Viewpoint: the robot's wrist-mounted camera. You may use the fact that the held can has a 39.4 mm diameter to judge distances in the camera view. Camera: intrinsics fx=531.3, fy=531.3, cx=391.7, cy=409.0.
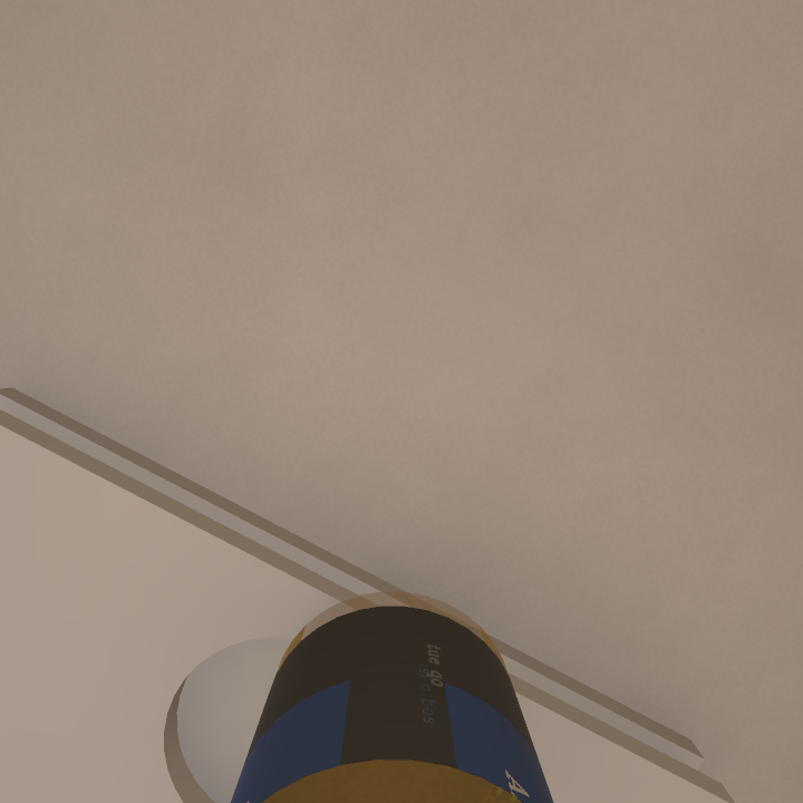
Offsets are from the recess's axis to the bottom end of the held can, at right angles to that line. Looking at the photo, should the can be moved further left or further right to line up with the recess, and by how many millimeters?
Further left, 16.7 mm
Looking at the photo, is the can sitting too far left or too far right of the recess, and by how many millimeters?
Too far right, 16.7 mm
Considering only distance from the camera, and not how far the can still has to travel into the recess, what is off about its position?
It is too close to the camera
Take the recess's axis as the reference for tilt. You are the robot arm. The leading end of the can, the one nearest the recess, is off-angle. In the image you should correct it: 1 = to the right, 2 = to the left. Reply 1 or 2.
1
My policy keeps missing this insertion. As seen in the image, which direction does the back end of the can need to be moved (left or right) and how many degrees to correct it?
Left, 3 degrees
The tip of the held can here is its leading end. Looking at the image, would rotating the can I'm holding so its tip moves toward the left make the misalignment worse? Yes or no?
Yes
